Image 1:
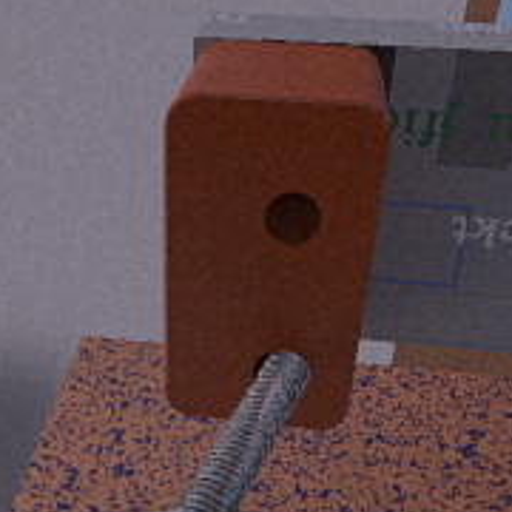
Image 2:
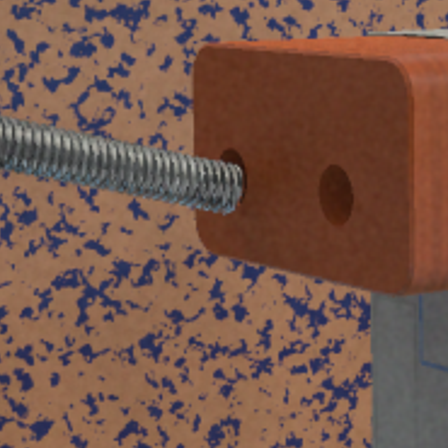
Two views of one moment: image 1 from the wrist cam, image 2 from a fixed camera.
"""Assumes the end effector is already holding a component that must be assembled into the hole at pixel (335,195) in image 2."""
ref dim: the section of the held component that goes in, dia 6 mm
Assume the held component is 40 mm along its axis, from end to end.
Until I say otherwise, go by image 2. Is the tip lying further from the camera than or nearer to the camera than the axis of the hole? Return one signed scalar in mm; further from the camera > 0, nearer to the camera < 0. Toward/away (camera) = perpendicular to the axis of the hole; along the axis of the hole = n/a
20.7

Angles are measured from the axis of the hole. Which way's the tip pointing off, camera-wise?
Away from the camera.

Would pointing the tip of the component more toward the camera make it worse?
No

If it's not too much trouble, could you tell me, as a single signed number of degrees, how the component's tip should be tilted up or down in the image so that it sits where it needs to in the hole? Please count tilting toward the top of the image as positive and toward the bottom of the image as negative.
+14°

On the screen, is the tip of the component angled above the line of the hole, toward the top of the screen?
No

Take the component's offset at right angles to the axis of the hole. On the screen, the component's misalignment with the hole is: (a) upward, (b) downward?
(a) upward

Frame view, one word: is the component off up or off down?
up
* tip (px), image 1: (287, 369)
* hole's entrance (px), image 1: (292, 219)
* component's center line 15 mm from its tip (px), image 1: (248, 436)
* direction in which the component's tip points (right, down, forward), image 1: [0.41, -0.49, 0.77]
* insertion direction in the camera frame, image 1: [0.17, -0.54, 0.83]
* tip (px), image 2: (231, 189)
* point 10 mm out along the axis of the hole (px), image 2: (255, 203)
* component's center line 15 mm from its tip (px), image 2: (116, 166)
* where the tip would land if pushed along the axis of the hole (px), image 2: (237, 188)
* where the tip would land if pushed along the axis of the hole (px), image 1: (288, 365)
